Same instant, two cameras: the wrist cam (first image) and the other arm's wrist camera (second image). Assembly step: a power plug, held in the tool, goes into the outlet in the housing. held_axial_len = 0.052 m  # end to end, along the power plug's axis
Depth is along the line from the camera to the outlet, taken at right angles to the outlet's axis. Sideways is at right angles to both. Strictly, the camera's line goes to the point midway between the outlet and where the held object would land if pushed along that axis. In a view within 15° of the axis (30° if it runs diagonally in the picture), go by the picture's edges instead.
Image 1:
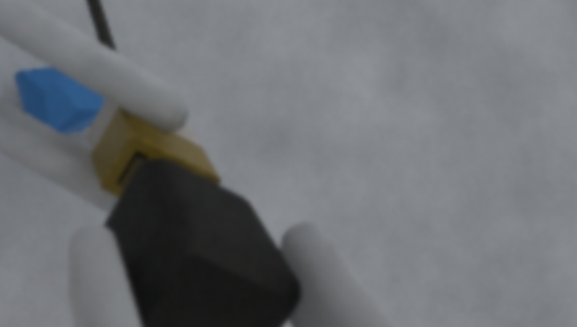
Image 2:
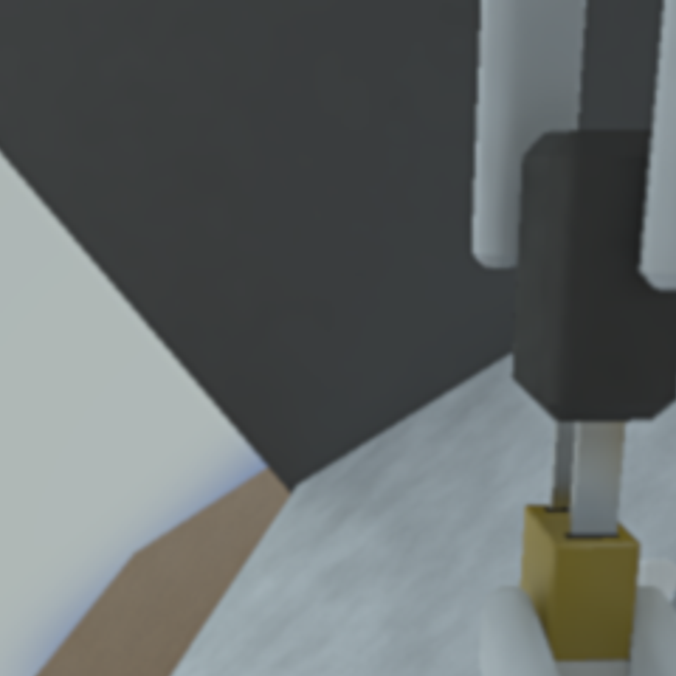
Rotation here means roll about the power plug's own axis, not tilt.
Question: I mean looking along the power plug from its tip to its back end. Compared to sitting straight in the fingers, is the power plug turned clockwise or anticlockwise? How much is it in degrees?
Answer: 27.4° anticlockwise
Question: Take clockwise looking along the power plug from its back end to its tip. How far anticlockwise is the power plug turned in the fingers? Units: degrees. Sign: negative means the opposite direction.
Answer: -27.4
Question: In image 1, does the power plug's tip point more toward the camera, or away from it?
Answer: away
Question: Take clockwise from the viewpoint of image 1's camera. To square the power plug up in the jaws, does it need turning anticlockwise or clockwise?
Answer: anticlockwise
